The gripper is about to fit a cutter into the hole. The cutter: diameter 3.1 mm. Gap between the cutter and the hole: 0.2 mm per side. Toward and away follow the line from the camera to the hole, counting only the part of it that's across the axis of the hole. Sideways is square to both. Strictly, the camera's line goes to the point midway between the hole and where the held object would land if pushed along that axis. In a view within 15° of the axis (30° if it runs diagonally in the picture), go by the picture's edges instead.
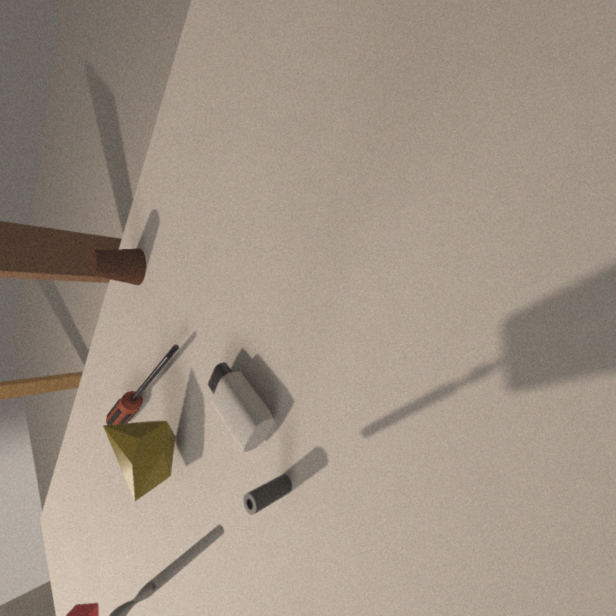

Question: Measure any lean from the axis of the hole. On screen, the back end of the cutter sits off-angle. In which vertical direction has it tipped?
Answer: Down
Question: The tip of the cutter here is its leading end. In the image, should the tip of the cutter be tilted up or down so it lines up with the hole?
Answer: down
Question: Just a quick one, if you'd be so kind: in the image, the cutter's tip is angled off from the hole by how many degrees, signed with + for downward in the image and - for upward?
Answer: -9°
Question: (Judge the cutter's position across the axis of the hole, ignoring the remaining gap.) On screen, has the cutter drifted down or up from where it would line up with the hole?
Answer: Down
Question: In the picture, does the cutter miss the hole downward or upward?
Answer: It misses downward in the picture.
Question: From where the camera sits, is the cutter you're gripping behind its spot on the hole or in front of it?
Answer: In front
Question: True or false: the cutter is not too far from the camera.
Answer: True
